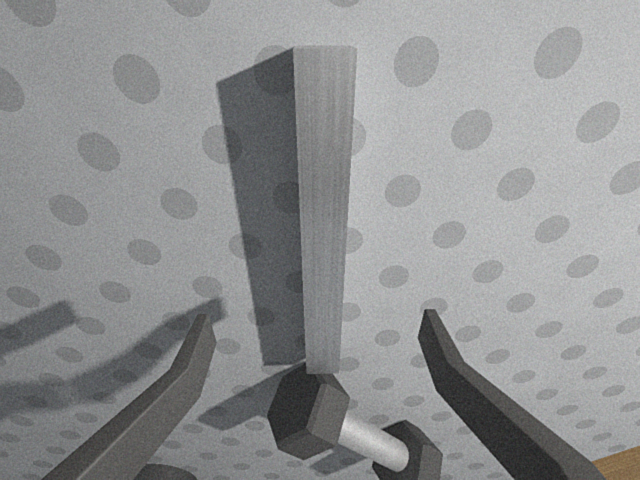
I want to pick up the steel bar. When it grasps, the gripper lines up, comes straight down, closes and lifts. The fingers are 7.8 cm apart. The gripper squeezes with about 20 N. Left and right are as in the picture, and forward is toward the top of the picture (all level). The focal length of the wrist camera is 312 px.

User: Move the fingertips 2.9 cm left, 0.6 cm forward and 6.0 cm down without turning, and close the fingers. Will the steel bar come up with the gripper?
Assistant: No
